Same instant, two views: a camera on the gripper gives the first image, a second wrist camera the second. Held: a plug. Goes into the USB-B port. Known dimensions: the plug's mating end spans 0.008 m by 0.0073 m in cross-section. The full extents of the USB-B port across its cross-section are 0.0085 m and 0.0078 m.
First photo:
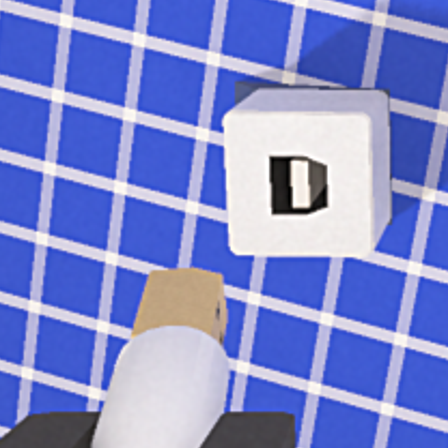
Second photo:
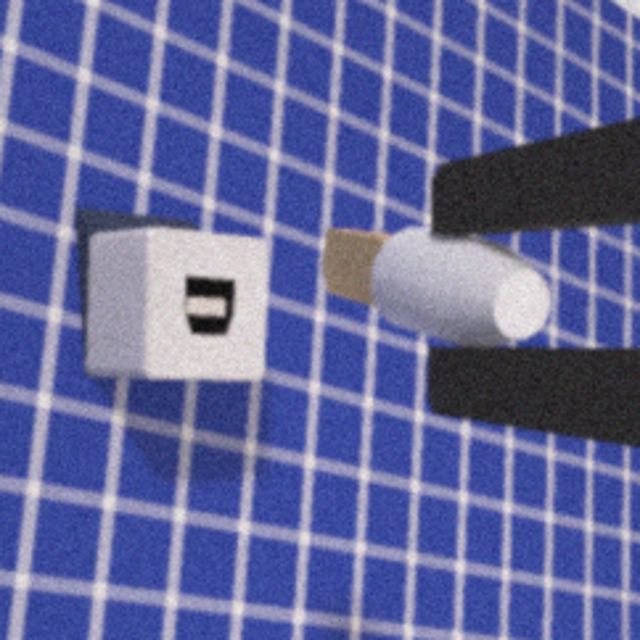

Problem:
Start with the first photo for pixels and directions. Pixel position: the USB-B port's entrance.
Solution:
[298, 185]
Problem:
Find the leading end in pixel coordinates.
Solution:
[190, 297]
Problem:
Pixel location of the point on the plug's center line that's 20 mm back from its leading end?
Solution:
[162, 421]
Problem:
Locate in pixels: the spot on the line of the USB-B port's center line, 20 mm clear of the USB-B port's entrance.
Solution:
[256, 236]
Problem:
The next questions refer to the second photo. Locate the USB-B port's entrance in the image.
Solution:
[209, 306]
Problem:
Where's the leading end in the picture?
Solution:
[351, 262]
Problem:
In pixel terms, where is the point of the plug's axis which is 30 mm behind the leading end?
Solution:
[520, 304]
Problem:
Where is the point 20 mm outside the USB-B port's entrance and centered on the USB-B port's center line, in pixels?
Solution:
[310, 304]
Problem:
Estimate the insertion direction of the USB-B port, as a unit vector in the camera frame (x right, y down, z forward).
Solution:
[-0.63, -0.02, 0.77]
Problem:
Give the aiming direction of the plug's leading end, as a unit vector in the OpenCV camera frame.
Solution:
[-0.44, -0.20, 0.87]
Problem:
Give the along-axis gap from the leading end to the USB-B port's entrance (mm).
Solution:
30.3 mm
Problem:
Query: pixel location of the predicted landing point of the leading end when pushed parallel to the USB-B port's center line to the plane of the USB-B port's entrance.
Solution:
[190, 271]
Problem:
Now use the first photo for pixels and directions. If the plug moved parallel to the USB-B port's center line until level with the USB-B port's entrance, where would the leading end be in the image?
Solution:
[267, 208]
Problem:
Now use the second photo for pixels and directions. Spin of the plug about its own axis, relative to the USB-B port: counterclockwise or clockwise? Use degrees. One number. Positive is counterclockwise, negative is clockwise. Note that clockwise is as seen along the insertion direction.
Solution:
1
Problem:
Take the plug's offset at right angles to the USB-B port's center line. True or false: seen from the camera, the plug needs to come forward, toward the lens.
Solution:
False
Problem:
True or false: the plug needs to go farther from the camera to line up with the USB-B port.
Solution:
True
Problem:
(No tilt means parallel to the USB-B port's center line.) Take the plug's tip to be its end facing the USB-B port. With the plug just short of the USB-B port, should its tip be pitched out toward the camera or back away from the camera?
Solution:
Out toward the camera
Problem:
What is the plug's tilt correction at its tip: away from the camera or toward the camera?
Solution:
The tip needs 13° toward the camera.
